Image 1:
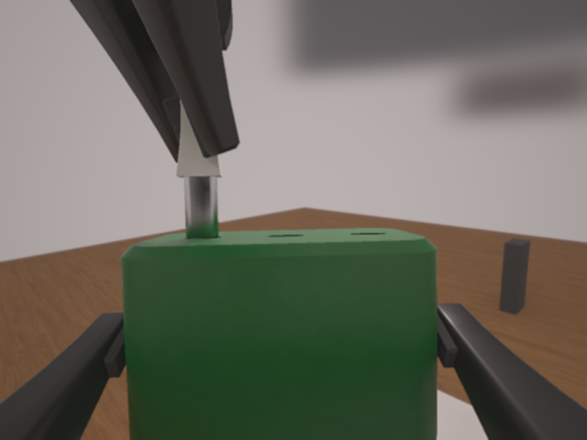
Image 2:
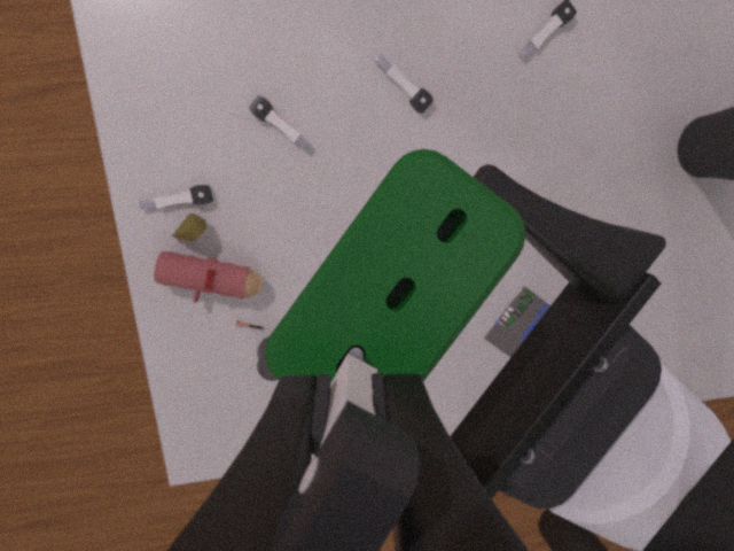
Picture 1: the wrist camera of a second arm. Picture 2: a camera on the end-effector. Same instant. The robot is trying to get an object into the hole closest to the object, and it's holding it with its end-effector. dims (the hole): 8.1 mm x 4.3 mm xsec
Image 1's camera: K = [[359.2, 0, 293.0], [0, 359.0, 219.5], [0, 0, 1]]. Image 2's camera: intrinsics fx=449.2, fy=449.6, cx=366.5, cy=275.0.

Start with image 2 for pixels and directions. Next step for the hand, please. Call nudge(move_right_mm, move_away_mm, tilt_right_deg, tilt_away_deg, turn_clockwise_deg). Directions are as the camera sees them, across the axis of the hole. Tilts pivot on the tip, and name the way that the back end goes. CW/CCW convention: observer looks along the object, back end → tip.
nudge(-0.2, -0.2, 0, 0, 7)
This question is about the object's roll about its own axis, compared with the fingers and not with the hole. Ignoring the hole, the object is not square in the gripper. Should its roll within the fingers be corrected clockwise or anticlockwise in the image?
Anticlockwise
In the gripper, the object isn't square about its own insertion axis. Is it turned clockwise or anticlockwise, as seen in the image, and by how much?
clockwise, 30°
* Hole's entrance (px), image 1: (203,237)
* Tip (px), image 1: (202,237)
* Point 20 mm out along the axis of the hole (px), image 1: (199,146)
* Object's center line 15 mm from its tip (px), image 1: (200,168)
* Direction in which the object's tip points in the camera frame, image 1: [0.02, 1.00, 0.06]
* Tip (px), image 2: (351,362)
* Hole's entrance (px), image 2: (351,361)
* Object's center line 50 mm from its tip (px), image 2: (346,497)
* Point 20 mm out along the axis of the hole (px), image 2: (348,394)
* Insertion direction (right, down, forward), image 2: [-0.02, -0.09, 1.00]
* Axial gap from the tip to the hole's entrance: 0.2 mm
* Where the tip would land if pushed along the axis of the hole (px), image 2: (351,362)
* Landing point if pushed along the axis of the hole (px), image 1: (202,237)
